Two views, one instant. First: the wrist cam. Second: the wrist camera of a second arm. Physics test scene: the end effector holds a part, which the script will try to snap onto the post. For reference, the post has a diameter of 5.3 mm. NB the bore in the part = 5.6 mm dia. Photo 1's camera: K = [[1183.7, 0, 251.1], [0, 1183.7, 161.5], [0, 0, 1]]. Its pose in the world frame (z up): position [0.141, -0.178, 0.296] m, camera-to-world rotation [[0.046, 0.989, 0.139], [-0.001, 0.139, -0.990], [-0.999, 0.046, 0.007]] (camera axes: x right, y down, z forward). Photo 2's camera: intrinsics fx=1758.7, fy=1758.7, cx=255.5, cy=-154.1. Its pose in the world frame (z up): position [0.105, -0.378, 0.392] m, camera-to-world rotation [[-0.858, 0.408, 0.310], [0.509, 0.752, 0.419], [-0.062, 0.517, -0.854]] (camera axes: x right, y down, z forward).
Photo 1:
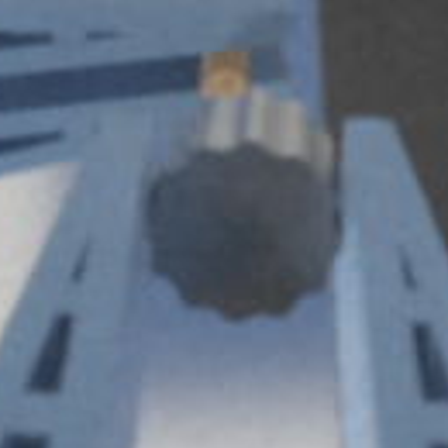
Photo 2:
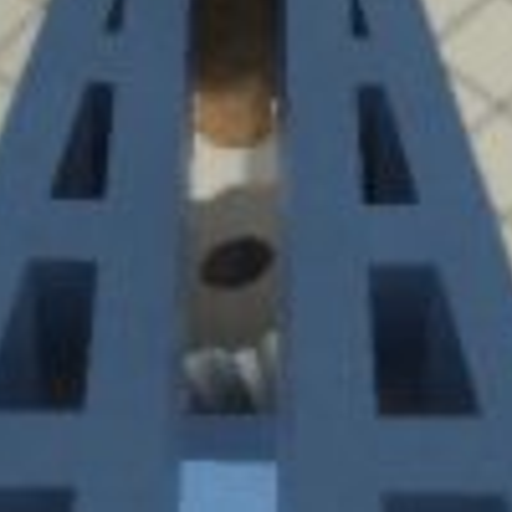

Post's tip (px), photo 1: [224, 88]
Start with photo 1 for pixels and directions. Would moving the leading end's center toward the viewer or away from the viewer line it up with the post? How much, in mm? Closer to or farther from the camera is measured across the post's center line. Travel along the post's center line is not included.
Away, 0.4 mm
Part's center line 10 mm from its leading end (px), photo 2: [274, 361]
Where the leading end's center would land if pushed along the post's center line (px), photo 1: [252, 87]
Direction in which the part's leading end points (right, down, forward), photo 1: [0.05, -0.38, 0.93]
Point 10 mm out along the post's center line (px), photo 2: [233, 236]
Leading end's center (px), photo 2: [237, 262]
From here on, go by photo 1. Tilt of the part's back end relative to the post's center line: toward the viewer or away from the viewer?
Toward
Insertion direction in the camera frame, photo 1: [0.01, -0.64, 0.77]
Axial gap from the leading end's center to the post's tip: 15.4 mm
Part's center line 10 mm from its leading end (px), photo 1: [245, 213]
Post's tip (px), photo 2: [235, 124]
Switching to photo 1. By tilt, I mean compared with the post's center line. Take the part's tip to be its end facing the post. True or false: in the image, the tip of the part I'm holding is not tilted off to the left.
True
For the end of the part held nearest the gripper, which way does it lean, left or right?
left
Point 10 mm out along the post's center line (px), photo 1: [221, 143]
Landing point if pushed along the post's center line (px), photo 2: [240, 95]
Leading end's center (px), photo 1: [250, 174]
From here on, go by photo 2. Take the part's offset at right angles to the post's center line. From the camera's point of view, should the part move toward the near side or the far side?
Toward the near side.
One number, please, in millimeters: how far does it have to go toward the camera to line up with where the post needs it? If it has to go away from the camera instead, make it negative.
+3.2 mm
